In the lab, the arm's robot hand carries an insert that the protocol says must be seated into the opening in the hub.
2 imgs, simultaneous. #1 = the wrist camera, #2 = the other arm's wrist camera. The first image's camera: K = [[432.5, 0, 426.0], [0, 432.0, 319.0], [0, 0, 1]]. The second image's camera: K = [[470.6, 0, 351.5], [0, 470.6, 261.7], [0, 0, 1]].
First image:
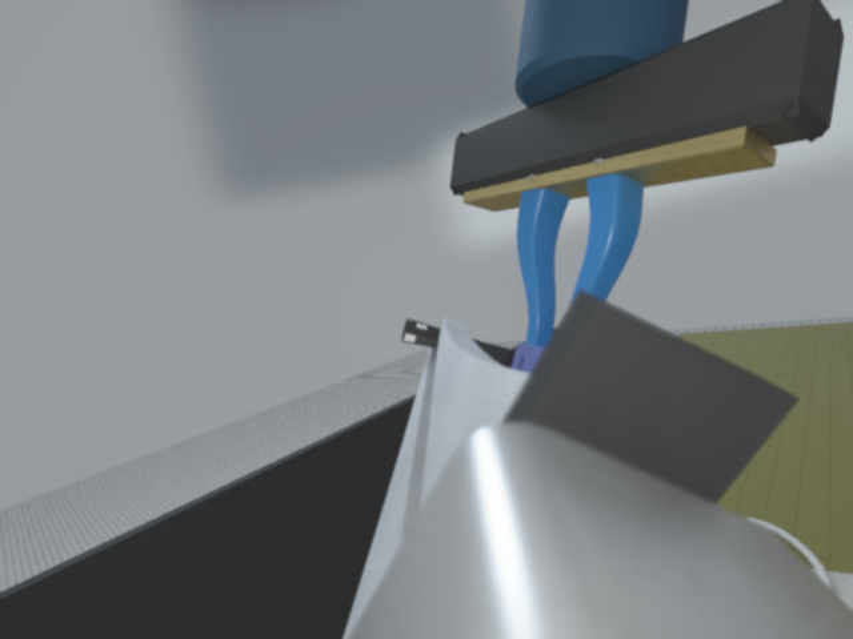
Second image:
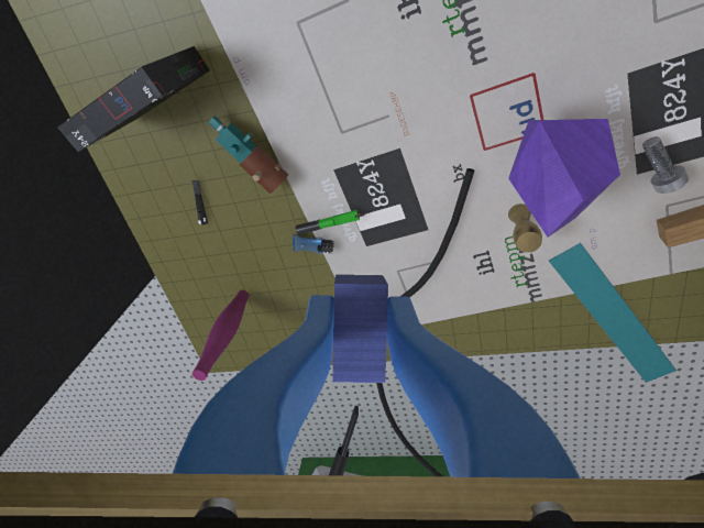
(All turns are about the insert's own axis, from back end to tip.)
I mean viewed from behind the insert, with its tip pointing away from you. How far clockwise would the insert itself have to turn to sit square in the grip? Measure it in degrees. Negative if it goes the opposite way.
21
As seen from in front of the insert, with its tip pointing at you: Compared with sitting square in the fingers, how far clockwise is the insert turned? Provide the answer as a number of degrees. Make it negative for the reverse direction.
21
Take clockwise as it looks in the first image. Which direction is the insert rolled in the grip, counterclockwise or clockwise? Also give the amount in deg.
21 degrees counterclockwise
